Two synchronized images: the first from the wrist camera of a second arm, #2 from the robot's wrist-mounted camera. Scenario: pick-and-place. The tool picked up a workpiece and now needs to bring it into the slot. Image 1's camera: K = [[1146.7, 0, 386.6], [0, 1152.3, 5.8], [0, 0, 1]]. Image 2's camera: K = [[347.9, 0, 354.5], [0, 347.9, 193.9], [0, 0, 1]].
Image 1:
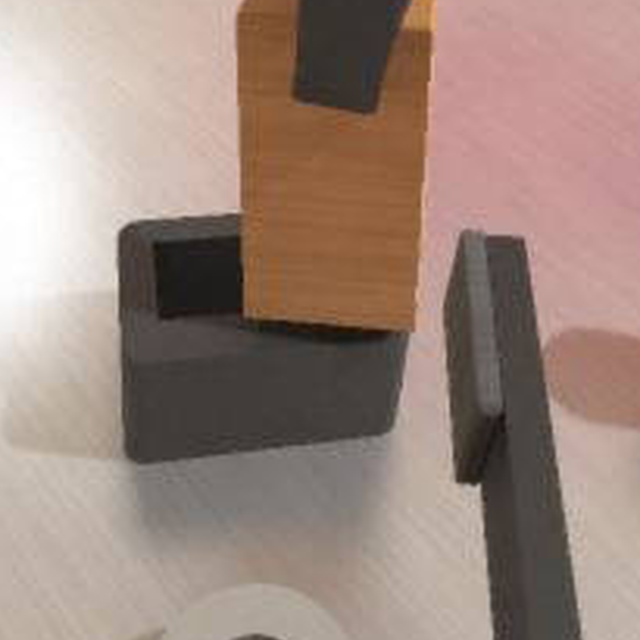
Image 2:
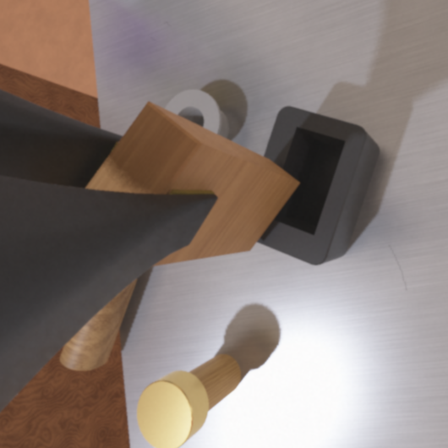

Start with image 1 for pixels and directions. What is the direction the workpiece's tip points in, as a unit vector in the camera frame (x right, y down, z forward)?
[-0.03, 0.89, 0.46]
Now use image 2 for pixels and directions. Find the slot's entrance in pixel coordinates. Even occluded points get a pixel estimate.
[305, 180]
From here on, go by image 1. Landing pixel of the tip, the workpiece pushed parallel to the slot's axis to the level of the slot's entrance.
[332, 312]
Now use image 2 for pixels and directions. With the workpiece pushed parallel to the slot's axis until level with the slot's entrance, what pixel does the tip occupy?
[265, 205]
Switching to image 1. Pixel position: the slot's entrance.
[251, 271]
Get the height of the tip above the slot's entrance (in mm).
5.2 mm
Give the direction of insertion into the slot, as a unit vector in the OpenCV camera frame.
[-0.10, 0.84, 0.53]
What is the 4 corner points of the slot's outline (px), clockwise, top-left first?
[153, 242], [333, 228], [352, 302], [158, 320]
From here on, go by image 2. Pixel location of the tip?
[260, 204]
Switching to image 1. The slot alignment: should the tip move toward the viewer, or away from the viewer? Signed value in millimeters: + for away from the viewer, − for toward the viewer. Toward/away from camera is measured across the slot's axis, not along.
+11.8
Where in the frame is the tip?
[334, 297]
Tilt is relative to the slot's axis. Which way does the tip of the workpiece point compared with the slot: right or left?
Right
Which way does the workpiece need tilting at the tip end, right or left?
Left
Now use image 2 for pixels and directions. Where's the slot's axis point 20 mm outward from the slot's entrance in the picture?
[287, 174]
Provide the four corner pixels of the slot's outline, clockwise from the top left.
[296, 126], [345, 141], [314, 235], [266, 217]
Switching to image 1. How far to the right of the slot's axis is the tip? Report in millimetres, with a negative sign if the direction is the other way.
+21.0
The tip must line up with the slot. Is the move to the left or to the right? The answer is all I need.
Left
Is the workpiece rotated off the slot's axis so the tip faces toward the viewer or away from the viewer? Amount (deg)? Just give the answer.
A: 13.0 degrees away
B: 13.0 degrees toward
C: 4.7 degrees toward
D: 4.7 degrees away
C
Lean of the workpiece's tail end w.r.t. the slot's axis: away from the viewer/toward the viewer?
Away
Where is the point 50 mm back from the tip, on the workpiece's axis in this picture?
[337, 123]
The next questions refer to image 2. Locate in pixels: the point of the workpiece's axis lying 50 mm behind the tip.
[199, 195]
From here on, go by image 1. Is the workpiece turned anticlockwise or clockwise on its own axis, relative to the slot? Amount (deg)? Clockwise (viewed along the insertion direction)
Clockwise, 17.7 degrees
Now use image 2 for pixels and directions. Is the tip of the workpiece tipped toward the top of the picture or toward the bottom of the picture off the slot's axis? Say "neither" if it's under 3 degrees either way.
neither
